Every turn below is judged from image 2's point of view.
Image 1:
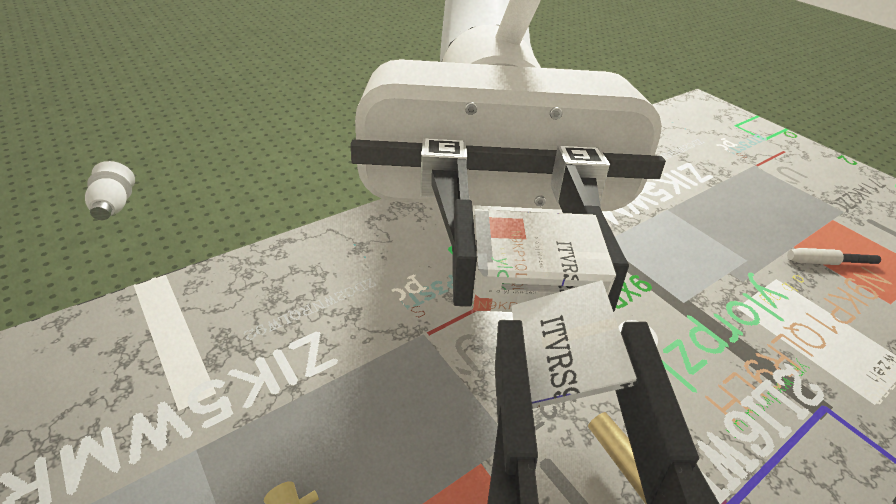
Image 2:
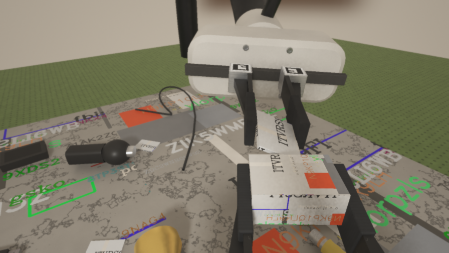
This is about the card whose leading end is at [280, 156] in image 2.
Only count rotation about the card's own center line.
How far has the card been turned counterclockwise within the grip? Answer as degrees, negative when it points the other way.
-22

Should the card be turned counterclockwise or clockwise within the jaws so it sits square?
Counterclockwise
